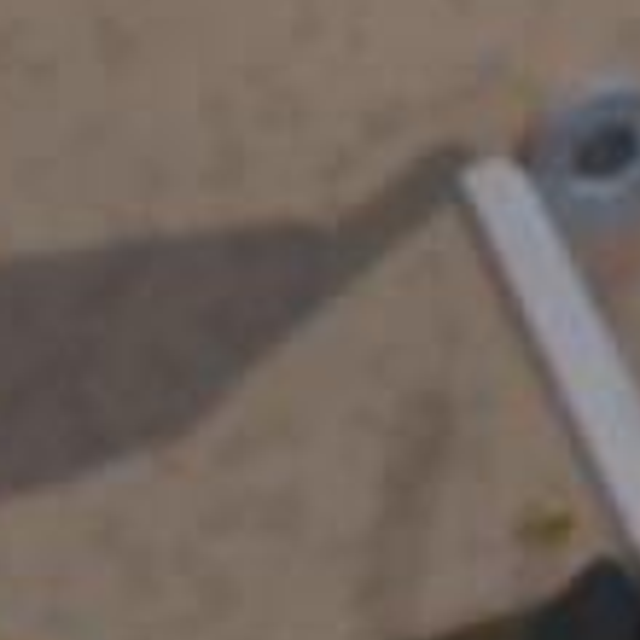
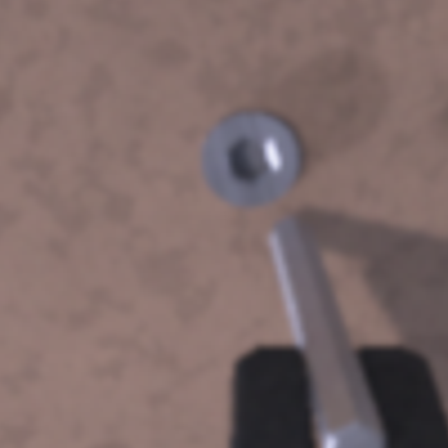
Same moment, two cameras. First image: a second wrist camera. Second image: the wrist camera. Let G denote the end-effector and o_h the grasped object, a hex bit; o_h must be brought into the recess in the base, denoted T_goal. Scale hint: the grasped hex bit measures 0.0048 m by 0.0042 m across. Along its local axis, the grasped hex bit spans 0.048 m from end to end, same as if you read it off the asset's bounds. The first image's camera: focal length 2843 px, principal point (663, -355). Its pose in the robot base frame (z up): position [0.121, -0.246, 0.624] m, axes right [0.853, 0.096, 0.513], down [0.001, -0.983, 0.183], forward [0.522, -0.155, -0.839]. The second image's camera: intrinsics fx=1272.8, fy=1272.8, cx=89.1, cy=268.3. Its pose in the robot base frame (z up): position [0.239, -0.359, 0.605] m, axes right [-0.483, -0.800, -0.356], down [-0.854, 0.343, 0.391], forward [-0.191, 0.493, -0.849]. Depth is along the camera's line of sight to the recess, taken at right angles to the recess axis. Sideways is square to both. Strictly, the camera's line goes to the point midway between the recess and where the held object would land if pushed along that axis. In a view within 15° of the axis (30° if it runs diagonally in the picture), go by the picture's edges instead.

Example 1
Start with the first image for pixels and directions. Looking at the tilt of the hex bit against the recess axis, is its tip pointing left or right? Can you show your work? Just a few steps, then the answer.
Tip at (486, 185)
20 mm back along its center line: (592, 402)
If it were straight, that would be at (611, 399)
The difference has a component of 17.0 px left
At about 17.73 px/mm, that's 17.0 / 17.73 = 1.0 mm
Its back end leans asin(1.0 / 20) = 3° that way, so its tip points right
=> right
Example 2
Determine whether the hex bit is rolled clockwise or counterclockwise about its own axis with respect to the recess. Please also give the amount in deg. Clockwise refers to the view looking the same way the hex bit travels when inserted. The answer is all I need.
clockwise, 18 degrees
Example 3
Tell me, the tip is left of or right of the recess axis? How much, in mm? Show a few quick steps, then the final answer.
Tip at (486, 185), recess at (608, 159)
Gap along the axis ≈ 1.5 mm
Pushed straight in, it lands at (478, 170)
Its miss has a component of 117.4 px left
Scale that way ≈ 15.79 px/mm
Offset = 117.4 / 15.79 = 7.4 mm
=> left, 7.4 mm
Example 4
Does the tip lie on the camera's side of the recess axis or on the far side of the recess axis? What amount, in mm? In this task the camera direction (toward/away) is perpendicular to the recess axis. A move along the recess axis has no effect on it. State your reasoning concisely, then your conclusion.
The first image: tip at (486, 185), recess at (608, 159)
The second image: tip at (290, 233), recess at (250, 161)
Let g be the gap along the axis, d the offset away from the first image's camera, and s the offset to the right in the first image
s ≈ -7.4 mm
In the first image it looks -2.8 mm out along the axis: 0.71 g + 0.7 d + 0.02 s = -2.8
In the second image it looks 8.8 mm out along the axis: 0.25 g - 0.79 d - 0.55 s = 8.8
Solving: g = 1.7 mm, d = -5.5 mm
=> camera's side, 5.5 mm
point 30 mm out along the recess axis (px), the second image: (265, 245)
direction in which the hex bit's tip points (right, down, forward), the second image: [0.04, -0.38, 0.93]
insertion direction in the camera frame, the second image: [0.07, -0.33, 0.94]
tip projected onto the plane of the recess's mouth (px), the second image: (289, 229)
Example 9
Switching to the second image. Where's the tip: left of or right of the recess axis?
right
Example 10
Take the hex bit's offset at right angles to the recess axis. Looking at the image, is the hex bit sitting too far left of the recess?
No
